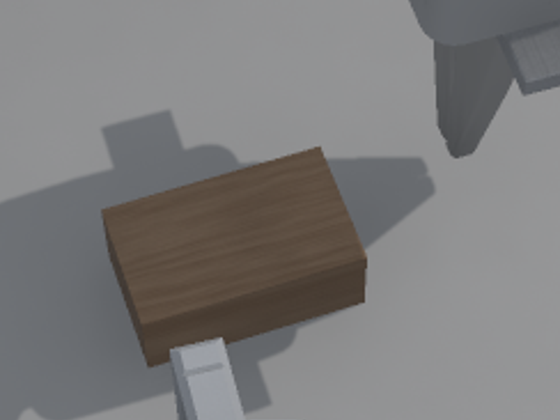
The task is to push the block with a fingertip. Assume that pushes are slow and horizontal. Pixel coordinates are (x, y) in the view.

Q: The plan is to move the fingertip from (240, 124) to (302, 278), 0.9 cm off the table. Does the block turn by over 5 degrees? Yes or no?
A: Yes
